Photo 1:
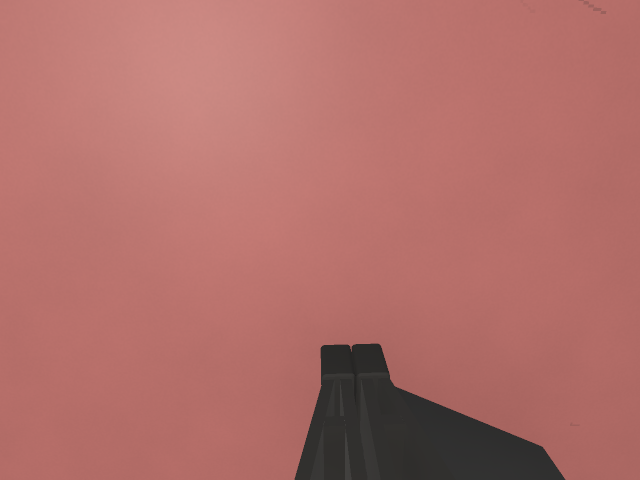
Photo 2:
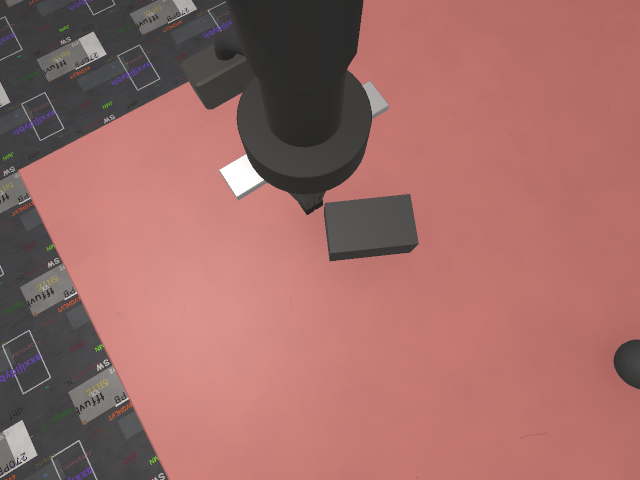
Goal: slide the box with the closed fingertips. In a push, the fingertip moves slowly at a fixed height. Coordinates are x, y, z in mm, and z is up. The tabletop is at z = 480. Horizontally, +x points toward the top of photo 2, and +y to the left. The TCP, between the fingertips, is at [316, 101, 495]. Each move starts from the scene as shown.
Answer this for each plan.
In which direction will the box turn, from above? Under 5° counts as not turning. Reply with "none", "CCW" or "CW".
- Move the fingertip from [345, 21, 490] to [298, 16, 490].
CW
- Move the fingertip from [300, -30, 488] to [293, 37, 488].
none
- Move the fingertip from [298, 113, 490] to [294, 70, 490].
none
